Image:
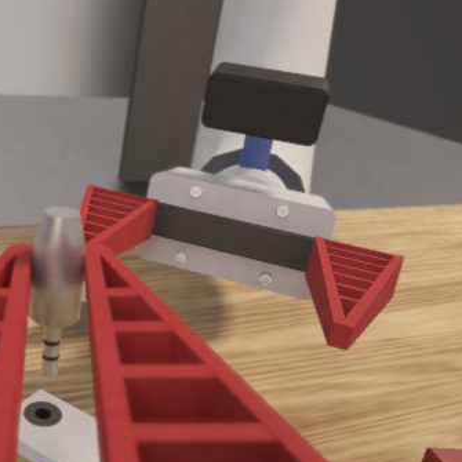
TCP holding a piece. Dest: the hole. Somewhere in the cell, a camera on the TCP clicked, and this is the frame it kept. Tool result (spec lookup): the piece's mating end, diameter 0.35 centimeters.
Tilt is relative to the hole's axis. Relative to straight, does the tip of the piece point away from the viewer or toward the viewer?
toward
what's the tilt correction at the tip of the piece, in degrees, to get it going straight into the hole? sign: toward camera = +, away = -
-2°
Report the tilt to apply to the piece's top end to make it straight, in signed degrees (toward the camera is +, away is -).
+2°
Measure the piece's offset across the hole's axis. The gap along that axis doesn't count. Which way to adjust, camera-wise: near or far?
Far.
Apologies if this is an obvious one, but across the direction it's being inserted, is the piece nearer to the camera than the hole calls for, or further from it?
nearer
